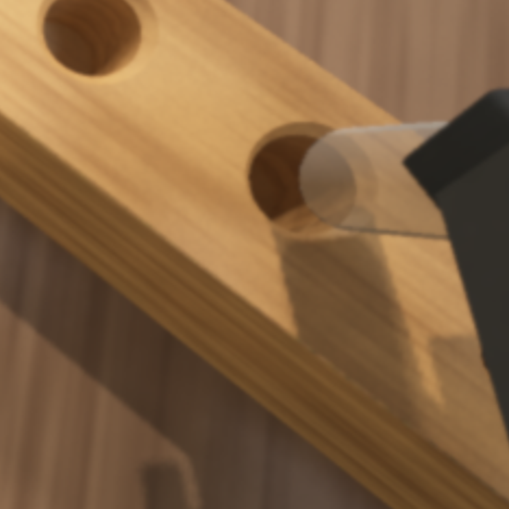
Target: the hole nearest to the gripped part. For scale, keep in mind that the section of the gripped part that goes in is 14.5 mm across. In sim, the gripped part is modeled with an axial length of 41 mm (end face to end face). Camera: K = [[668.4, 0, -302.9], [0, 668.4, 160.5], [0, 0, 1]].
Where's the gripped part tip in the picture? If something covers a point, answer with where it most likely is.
(348, 179)

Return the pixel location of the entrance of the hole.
(311, 182)

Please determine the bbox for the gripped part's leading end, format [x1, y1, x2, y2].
[299, 133, 397, 225]

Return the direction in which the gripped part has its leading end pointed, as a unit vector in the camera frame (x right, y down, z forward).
[0.07, 0.01, 1.00]

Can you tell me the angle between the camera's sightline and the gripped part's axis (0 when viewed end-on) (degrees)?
40

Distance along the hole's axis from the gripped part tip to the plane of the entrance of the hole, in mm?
6.3 mm

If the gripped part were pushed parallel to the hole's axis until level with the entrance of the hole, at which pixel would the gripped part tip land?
(311, 184)

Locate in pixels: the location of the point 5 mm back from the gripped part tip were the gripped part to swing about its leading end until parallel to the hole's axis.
(381, 174)

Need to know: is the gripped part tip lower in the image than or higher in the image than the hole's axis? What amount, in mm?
0.4 mm lower

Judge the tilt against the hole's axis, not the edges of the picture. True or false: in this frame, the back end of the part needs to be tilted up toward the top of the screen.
True

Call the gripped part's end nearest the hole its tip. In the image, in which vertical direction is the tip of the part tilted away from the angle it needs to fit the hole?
Up
